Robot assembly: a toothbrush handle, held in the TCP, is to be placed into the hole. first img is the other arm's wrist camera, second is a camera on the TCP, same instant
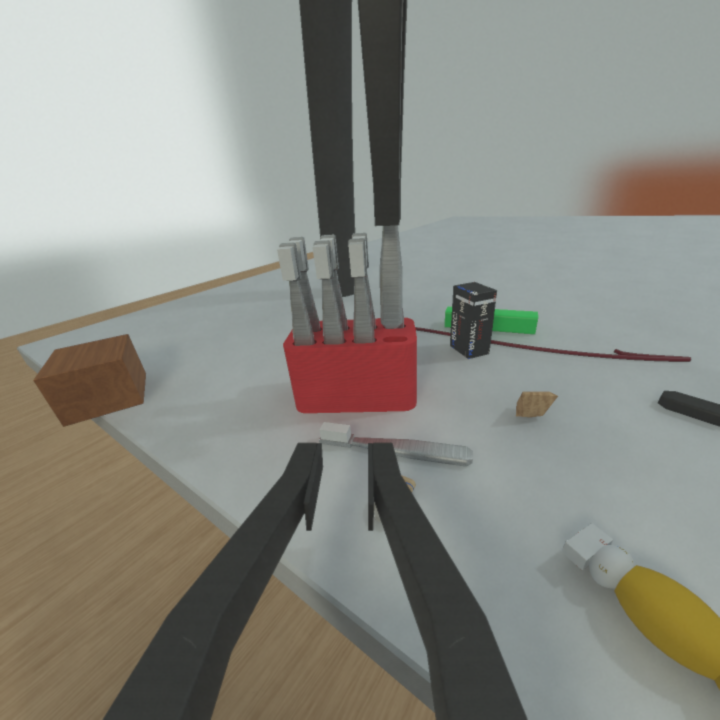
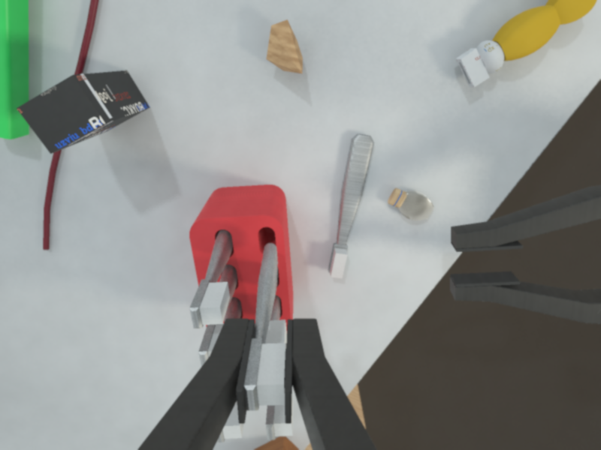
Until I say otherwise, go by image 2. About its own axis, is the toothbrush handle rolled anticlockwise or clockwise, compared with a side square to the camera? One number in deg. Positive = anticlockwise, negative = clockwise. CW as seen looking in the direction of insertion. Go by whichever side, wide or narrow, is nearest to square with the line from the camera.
+11
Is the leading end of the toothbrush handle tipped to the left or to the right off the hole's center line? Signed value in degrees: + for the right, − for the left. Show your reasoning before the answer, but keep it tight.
Leading end at (271,253)
50 mm back along its center line: (265,299)
If it were straight, that would be at (265,301)
The difference has a component of 0.6 px to the left
At about 2.12 px/mm, that's 0.6 / 2.12 = 0.3 mm
Its back end leans asin(0.3 / 50) = 0° that way
So: 0
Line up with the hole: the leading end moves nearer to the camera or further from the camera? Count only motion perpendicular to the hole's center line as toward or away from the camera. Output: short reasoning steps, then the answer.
Image 2: leading end at (271,253), hole at (267,241)
Image 1: leading end at (391,327), hole at (395,339)
Let g be the gap along the axis, d the offset away from image 2's camera, and s the offset to the right in image 2
s ≈ 3.5 mm
In image 2 it looks 6.3 mm out along the axis: 0.43 g + 0.9 d - 0.01 s = 6.3
In image 1 it looks 8.9 mm out along the axis: 0.91 g + 0.09 d - 0.41 s = 8.9
Solving: g = 11.2 mm, d = 1.7 mm
So: nearer
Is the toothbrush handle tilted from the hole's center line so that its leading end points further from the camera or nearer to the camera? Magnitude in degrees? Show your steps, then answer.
If it were straight, the toothbrush handle would be seen about 27° from end-on
It's seen about 26° from end-on
Its back end leans 27 - 26 = 1° nearer to the camera, so its leading end points further from the camera
So: further, 1°
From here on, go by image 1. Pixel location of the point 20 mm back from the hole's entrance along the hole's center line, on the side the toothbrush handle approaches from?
(394,315)
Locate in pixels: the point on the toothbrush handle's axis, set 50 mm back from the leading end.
(390,260)
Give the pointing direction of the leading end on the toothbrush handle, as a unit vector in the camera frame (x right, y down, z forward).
[0.05, 0.87, 0.48]
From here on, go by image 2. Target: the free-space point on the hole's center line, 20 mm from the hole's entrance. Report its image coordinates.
(264,256)
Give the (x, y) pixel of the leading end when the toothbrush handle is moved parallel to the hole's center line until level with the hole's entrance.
(272,244)
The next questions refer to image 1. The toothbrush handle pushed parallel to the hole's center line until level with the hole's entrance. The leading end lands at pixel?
(392,341)
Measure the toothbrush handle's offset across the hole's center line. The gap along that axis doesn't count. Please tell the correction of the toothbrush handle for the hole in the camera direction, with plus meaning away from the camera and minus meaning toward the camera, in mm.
+3.0 mm
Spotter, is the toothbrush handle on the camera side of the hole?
Yes
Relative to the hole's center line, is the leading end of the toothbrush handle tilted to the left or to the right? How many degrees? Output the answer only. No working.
left, 1°
